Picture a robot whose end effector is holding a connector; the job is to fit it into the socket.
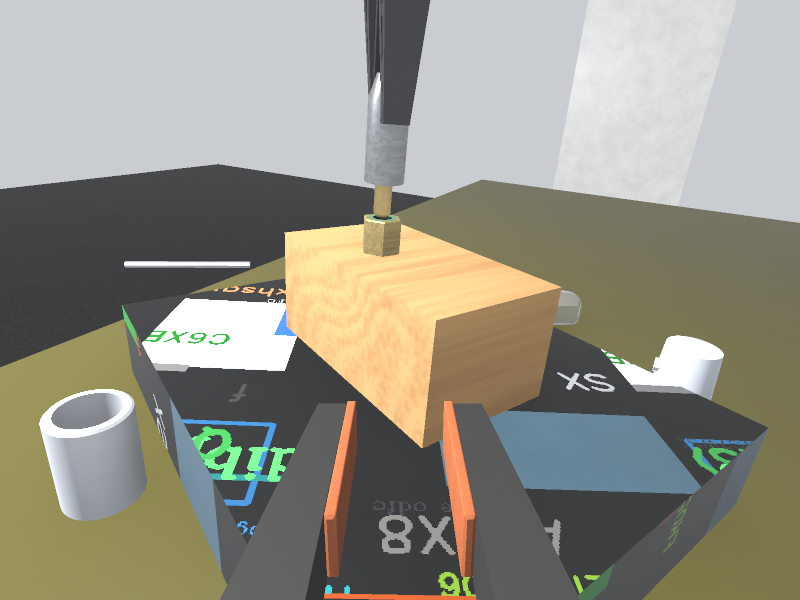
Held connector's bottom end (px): (381, 215)
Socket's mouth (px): (382, 217)
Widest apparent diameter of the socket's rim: 19 px
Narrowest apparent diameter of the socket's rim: 4 px
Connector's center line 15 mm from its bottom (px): (384, 168)
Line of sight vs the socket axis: 77°
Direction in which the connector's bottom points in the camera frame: [-0.08, 0.89, 0.44]
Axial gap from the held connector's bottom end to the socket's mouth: 0.3 mm
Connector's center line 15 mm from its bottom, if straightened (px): (384, 167)
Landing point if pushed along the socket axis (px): (381, 216)

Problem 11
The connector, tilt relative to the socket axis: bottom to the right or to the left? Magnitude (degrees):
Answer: 1° left
